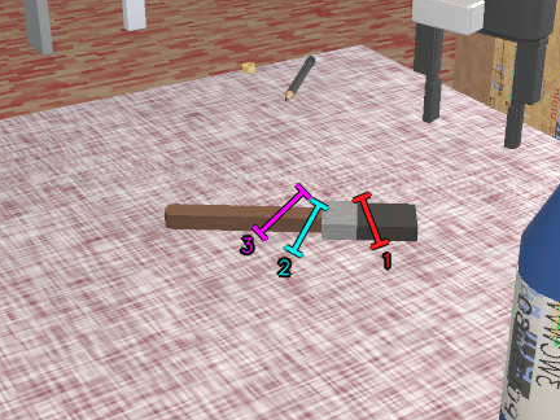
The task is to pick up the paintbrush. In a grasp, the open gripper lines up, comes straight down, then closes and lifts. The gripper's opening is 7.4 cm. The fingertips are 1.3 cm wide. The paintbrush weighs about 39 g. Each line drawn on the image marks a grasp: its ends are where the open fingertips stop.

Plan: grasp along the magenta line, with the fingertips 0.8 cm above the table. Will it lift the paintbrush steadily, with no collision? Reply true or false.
true
